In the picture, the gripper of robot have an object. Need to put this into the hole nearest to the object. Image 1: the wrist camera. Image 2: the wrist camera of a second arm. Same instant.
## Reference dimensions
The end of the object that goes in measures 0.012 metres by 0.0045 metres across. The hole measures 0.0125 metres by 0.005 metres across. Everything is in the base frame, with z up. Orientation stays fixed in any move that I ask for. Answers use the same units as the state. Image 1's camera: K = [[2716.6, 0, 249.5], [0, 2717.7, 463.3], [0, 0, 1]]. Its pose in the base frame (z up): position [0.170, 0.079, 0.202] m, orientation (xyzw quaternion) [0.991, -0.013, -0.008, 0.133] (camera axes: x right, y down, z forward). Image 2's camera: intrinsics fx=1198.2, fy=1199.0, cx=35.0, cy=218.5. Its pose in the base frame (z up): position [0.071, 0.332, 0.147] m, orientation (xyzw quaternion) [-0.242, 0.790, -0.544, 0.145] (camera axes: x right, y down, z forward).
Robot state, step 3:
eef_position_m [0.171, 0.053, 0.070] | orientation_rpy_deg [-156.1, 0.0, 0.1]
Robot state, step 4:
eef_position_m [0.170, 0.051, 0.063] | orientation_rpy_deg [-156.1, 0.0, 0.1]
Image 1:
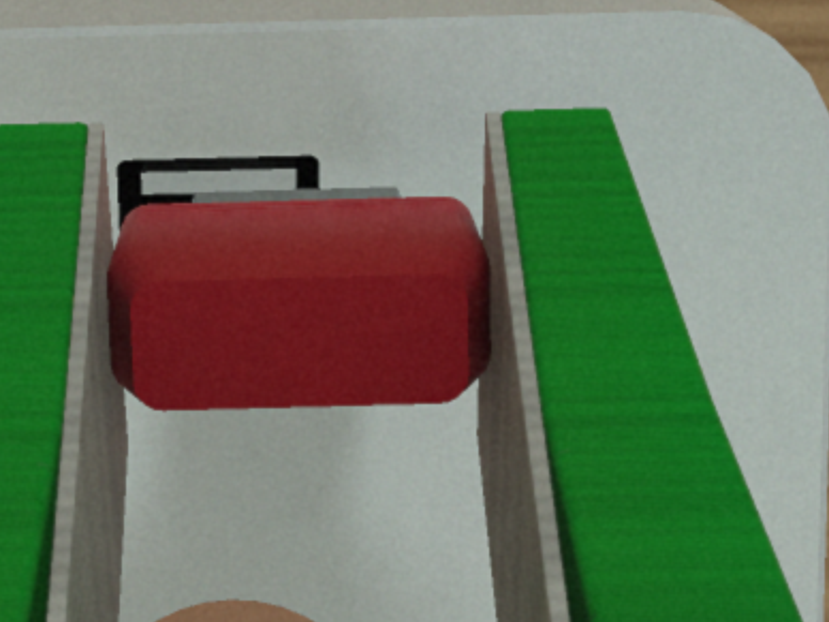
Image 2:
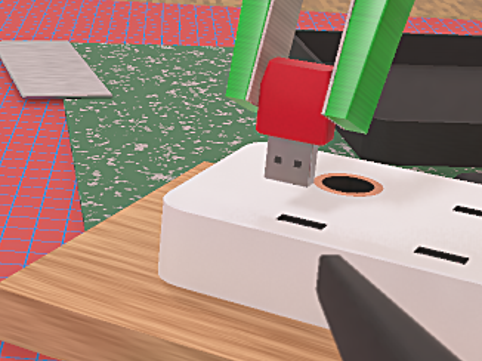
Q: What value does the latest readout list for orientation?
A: [-156.1, 0.0, 0.1]
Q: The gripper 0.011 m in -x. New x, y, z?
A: [0.159, 0.051, 0.063]
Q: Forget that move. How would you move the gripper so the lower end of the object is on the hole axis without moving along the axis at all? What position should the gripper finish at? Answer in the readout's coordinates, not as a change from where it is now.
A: [0.165, 0.051, 0.063]
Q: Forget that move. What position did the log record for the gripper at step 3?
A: [0.171, 0.053, 0.070]
